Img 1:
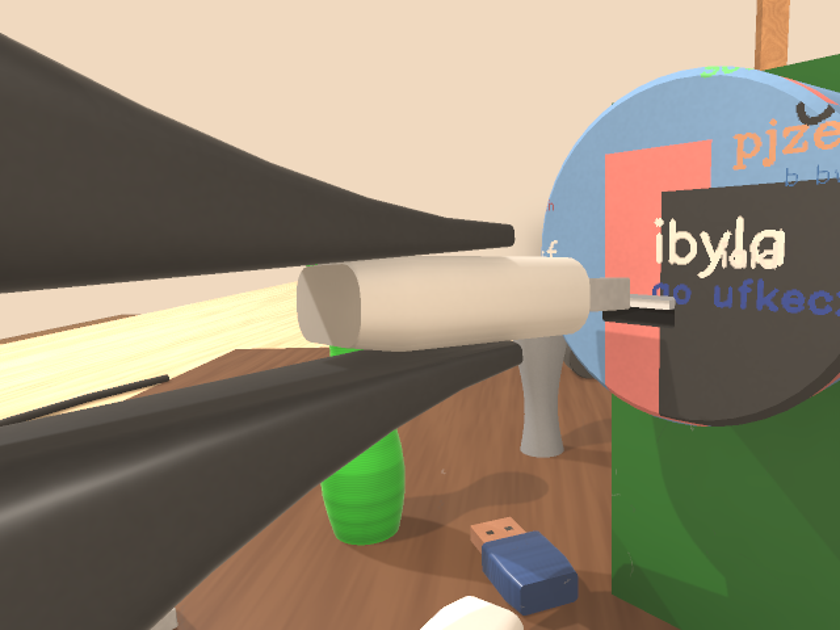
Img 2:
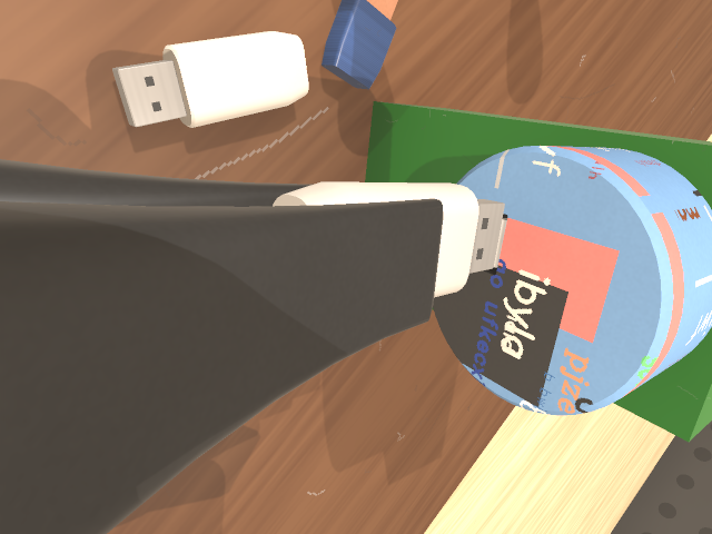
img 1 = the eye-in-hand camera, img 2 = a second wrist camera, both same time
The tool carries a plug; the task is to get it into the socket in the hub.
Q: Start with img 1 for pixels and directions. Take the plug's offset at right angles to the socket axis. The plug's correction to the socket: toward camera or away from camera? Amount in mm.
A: Toward camera, 2 mm.

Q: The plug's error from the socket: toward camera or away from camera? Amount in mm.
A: Away from camera, 2 mm.

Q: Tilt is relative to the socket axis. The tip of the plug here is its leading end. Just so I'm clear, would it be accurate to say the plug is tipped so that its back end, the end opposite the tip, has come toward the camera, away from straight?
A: No

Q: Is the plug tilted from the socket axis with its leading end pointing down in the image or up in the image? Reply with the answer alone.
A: Down

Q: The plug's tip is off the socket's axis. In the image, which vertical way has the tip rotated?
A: Down

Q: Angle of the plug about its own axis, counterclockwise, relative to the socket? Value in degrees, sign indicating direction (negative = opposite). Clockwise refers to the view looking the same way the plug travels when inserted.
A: 3

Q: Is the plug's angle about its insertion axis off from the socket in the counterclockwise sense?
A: Yes.

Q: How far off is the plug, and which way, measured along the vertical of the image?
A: 4 mm toward the top

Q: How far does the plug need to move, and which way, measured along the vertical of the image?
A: 4 mm toward the bottom
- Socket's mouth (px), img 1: (636, 309)
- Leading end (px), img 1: (596, 293)
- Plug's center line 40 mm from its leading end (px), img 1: (363, 303)
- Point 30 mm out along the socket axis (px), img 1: (499, 341)
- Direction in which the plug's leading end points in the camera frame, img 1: [0.80, -0.06, 0.59]
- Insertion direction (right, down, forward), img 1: [0.77, -0.14, 0.62]
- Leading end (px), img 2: (488, 234)
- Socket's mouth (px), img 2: (491, 242)
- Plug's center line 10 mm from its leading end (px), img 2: (456, 237)
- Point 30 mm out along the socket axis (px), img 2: (375, 261)
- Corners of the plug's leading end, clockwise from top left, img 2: (483, 198), (505, 203), (493, 269), (473, 262)
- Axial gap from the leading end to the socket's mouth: 0.006 m
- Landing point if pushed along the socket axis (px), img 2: (508, 231)
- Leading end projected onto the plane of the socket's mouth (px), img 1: (618, 288)

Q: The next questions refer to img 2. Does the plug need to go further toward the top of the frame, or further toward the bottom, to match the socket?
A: Further toward the bottom

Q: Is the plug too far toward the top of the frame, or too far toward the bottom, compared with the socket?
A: Too far toward the top
